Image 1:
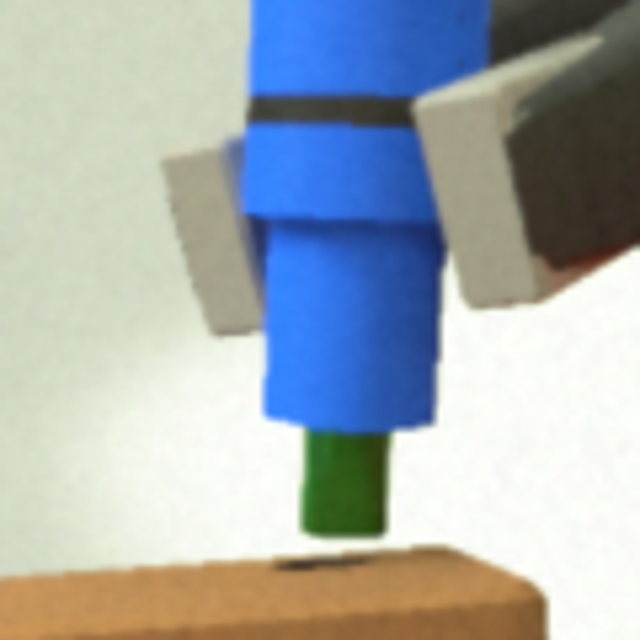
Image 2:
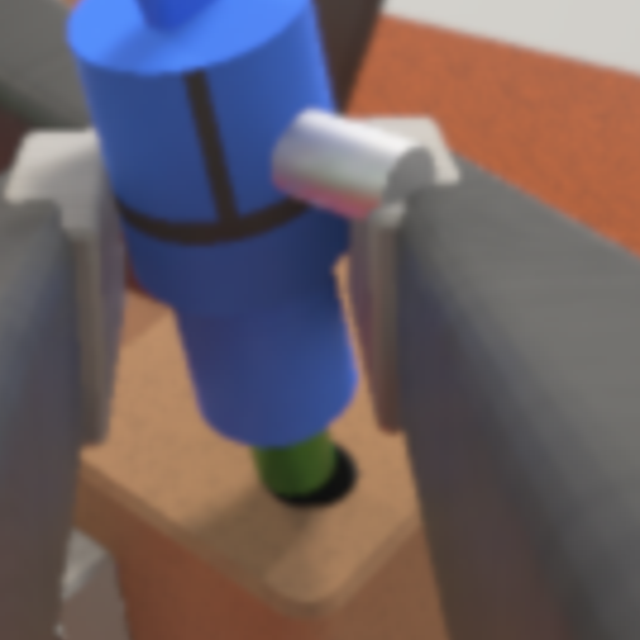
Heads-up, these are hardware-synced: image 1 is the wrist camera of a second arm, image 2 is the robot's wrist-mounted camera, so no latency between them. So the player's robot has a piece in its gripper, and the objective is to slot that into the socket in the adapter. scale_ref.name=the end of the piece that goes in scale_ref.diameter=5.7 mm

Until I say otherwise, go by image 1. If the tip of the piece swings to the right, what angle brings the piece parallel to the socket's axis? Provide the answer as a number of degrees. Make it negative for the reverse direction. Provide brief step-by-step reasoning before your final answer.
Tip at (343, 534)
30 mm back along its center line: (367, 49)
If it were straight, that would be at (310, 57)
The difference has a component of 57.0 px to the right
At about 16.22 px/mm, that's 57.0 / 16.22 = 3.5 mm
Its rear end leans asin(3.5 / 30) = 7° that way, so its tip points to the left
Answer: 7
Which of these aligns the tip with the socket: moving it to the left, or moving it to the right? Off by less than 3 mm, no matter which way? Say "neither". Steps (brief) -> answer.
Tip at (343, 534), socket at (323, 563)
Gap along the axis ≈ 1.7 mm
Pushed straight in, it lands at (344, 561)
Its miss has a component of 21.9 px to the right
Scale that way ≈ 15.89 px/mm
Offset = 21.9 / 15.89 = 1.4 mm
Answer: neither
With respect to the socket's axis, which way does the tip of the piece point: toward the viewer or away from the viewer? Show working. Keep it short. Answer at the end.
If it were straight, the piece would be seen about 85° from end-on
It's seen about 79° from end-on
Its rear end leans 85 - 79 = 6° toward the viewer, so its tip points away from the viewer
Answer: away
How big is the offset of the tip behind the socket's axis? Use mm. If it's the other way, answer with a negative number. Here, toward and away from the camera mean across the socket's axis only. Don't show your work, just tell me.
0.0
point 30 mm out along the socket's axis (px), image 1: (290, 87)
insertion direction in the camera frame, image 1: [0.07, 1.00, 0.01]
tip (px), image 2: (295, 463)
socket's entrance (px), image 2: (310, 472)
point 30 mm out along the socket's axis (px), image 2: (304, 113)
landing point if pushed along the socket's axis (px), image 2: (295, 482)
